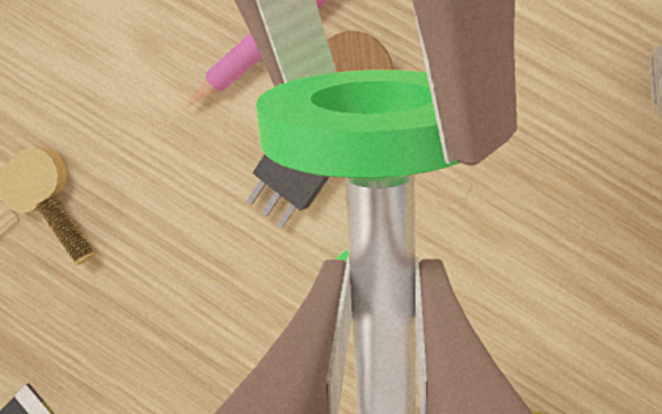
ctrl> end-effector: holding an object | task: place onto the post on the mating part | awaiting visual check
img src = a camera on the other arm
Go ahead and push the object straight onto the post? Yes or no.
Yes. It's lined up and straight, so slide it straight on.
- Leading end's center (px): (374, 137)
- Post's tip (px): (379, 170)
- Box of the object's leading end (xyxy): [261, 106, 487, 179]
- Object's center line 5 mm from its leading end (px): (373, 102)
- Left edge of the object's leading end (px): (261, 140)
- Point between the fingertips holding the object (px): (386, 119)
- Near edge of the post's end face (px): (380, 181)
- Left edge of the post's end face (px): (349, 170)
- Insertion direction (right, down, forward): [0.01, 0.90, 0.43]
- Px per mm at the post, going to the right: 6.7
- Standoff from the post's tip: 5.7 mm
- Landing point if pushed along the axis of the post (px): (376, 174)
